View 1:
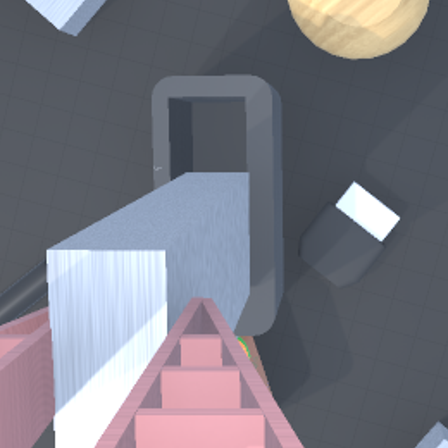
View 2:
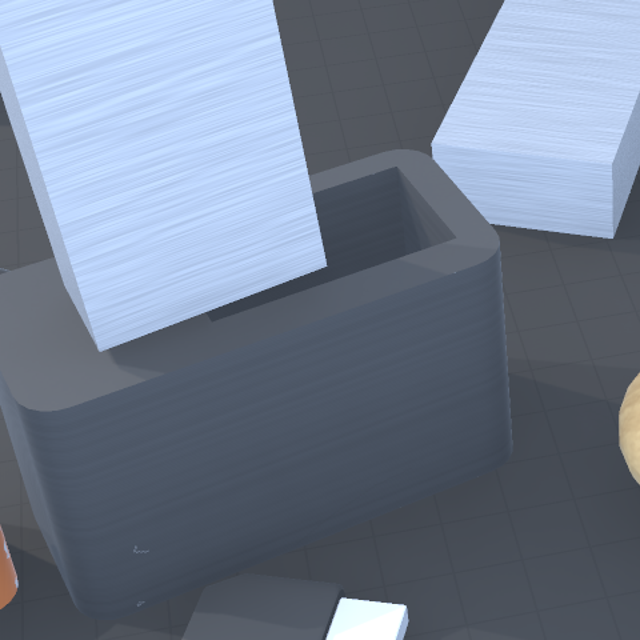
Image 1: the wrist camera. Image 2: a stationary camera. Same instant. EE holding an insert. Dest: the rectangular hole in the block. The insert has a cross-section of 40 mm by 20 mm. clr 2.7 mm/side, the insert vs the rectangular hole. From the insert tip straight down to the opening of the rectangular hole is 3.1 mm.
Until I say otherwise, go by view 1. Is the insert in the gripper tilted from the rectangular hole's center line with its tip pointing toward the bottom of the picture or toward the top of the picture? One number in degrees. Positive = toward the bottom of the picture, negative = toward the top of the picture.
-3
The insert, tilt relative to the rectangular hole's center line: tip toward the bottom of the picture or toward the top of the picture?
Up
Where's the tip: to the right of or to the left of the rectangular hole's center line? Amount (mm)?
Right, 3.7 mm
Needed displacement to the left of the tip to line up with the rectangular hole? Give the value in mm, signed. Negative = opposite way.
+3.7
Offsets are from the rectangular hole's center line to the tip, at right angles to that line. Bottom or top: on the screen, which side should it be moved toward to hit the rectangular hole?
top
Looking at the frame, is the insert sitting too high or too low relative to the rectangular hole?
Too low
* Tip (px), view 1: (219, 233)
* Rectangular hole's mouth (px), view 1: (208, 166)
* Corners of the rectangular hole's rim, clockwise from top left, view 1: (168, 97), (245, 96), (248, 234), (171, 235)
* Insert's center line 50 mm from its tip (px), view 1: (194, 263)
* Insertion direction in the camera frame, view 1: [0.02, -0.10, 0.99]
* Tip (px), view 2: (195, 275)
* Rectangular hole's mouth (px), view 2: (309, 240)
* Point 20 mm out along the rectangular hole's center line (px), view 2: (295, 145)
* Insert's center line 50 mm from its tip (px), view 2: (127, 22)
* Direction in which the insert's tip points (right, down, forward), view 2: [0.06, 0.75, 0.66]
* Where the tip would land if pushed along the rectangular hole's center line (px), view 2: (198, 290)
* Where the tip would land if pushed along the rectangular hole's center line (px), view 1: (220, 231)
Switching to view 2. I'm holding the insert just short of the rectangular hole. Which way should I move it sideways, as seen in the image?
Right.
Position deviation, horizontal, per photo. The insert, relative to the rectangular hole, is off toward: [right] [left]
Left
